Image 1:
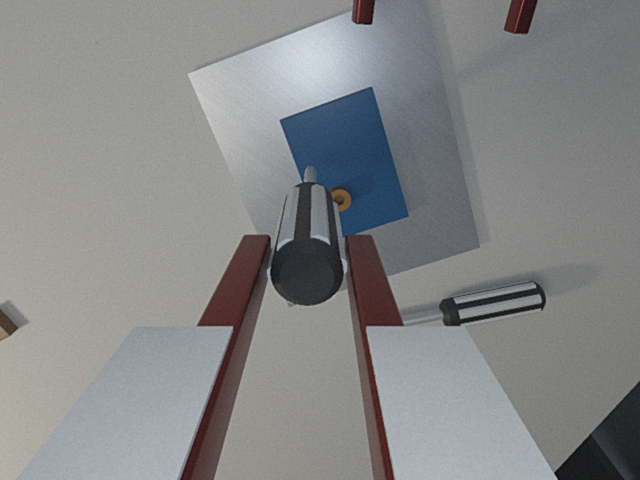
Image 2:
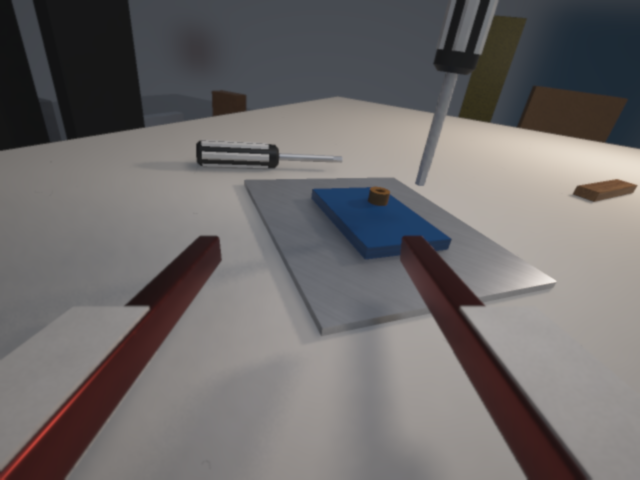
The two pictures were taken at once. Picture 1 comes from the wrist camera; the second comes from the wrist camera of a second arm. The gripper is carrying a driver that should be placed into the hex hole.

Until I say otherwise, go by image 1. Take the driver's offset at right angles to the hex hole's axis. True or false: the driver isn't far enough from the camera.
True

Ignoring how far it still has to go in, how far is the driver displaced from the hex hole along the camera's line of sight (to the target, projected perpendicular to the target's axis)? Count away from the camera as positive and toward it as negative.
-24.9 mm

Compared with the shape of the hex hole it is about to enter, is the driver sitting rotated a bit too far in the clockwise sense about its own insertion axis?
Yes

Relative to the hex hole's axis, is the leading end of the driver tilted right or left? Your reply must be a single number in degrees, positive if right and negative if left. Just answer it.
0

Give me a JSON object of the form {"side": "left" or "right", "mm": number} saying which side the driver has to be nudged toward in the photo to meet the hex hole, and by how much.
{"side": "right", "mm": 15.3}

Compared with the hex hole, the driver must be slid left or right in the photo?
Right
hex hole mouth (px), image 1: (339, 200)
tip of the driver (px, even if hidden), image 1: (310, 170)
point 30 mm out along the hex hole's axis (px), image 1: (342, 216)
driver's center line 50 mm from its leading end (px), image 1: (309, 195)
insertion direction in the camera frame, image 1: [-0.02, -0.38, 0.92]
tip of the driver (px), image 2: (419, 184)
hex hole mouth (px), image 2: (380, 190)
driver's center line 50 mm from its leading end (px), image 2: (443, 101)
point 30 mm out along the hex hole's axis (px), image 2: (389, 148)
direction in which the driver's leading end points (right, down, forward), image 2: [-0.13, 0.86, 0.49]
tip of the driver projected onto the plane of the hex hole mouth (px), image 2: (413, 205)
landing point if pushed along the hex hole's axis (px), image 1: (310, 165)
